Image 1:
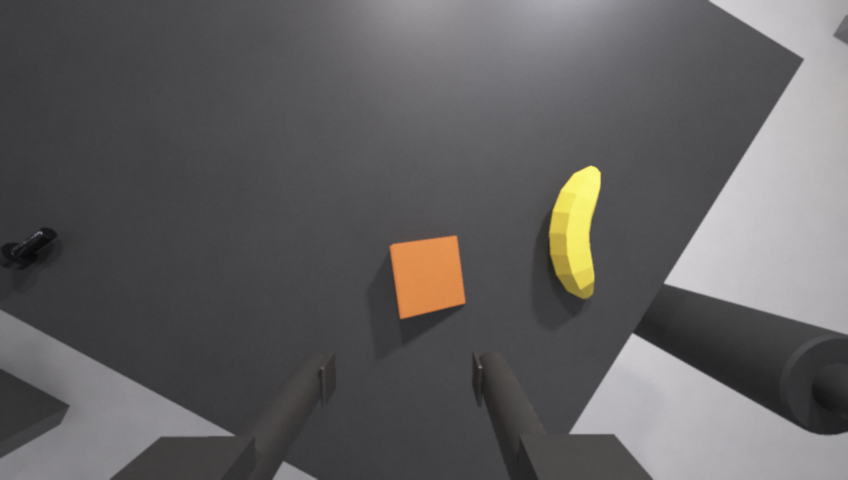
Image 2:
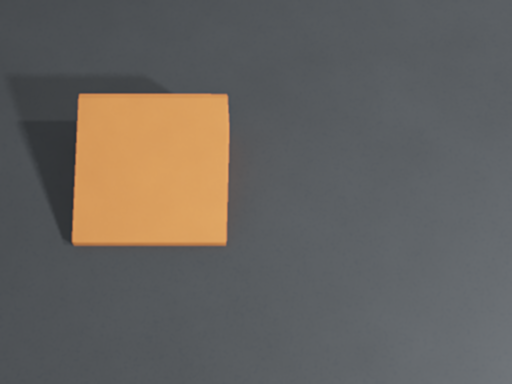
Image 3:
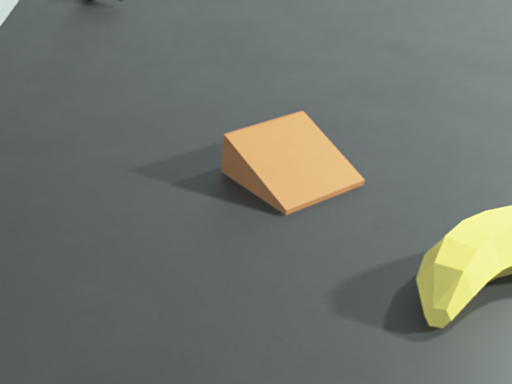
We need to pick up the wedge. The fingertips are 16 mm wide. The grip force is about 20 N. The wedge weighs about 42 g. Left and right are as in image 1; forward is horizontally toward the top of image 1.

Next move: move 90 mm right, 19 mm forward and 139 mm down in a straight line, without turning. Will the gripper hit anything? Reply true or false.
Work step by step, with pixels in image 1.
Path of the gripper's tip: [403, 368] to [519, 272]
Height above the table: 149 mm to 10 mm
After 152 mm, a finger hits the banana at [569, 273].
Answer: true
